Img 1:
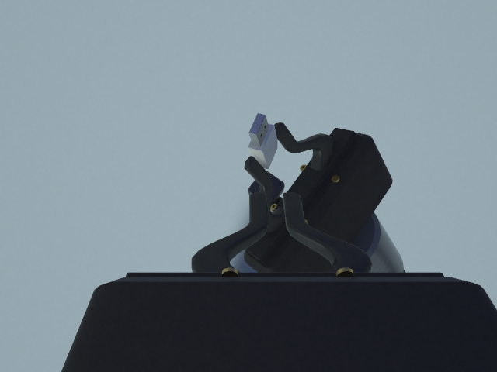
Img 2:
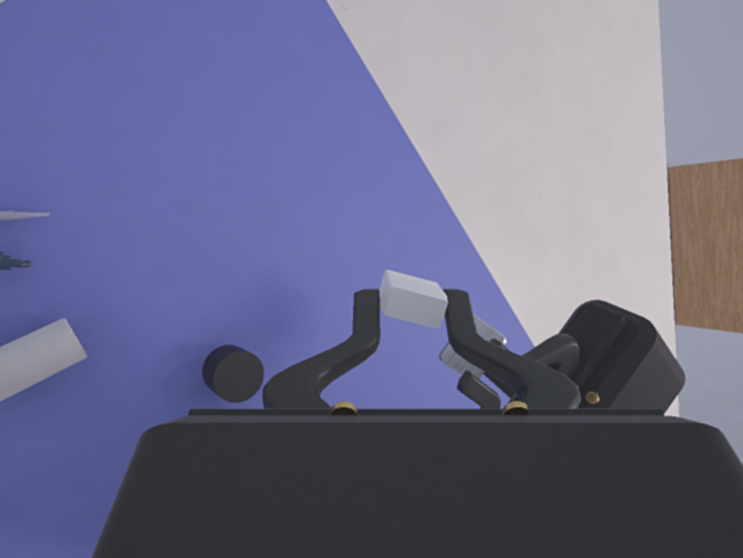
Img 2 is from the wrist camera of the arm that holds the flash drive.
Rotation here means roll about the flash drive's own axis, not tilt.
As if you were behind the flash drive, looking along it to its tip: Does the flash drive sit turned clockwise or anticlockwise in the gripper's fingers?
Clockwise

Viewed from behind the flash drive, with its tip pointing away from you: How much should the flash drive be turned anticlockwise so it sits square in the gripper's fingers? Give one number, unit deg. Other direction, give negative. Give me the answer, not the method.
+15

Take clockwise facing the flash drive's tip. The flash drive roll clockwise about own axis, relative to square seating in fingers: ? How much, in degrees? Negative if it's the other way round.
-15
